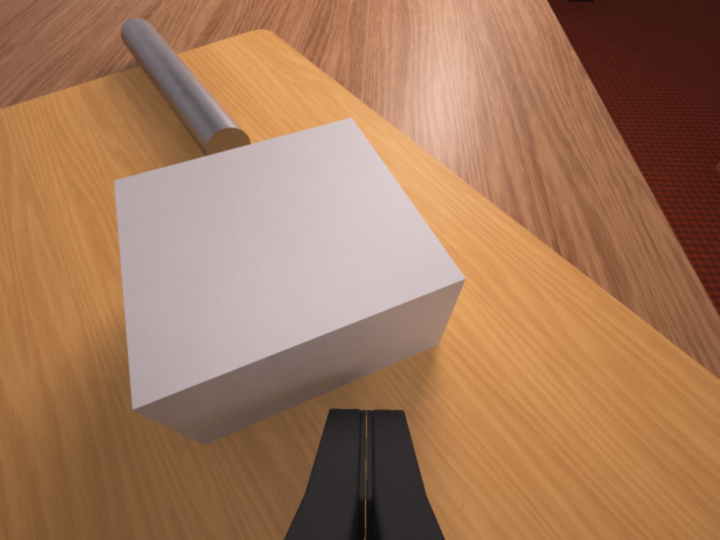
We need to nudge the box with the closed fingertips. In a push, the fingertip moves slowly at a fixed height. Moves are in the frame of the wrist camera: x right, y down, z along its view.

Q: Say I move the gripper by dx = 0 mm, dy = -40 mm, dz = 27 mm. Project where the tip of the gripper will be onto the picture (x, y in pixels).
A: (364, 285)

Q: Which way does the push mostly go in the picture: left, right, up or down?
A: up

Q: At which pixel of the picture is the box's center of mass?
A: (284, 266)

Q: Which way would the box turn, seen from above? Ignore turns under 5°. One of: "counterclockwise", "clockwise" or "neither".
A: counterclockwise

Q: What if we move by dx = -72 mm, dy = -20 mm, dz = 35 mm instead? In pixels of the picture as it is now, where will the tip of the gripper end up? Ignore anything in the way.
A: (165, 341)

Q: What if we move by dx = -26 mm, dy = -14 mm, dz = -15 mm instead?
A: (252, 407)

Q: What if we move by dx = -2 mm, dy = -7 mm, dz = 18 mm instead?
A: (358, 392)

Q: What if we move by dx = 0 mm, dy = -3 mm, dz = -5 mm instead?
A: (366, 436)
